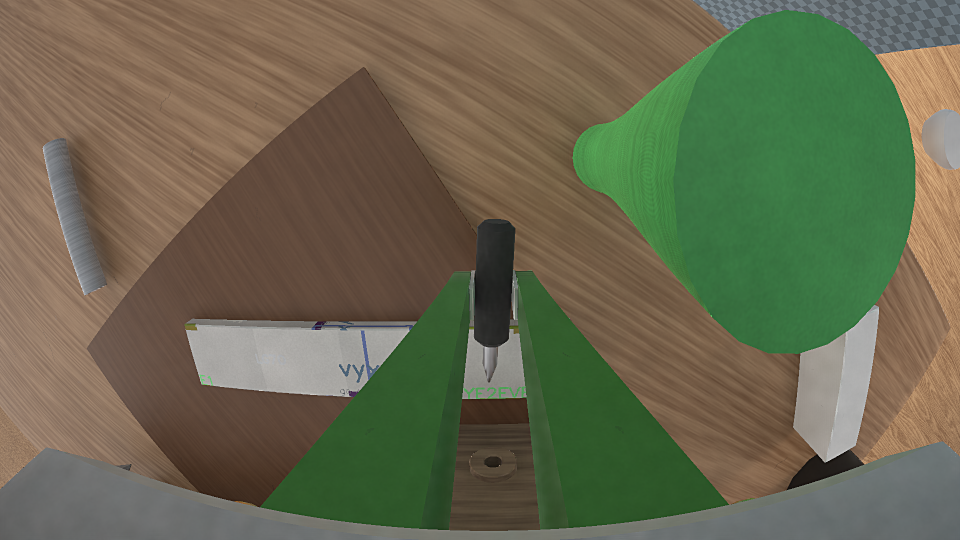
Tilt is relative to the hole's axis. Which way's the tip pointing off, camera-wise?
Away from the camera.
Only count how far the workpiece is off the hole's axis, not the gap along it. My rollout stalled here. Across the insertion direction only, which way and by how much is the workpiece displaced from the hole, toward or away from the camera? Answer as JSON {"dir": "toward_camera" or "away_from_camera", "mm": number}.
{"dir": "away_from_camera", "mm": 2}
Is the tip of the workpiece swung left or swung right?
It's swung left.
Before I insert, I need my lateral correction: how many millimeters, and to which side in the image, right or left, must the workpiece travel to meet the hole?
1 mm, right
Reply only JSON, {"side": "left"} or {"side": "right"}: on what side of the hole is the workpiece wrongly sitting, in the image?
{"side": "left"}
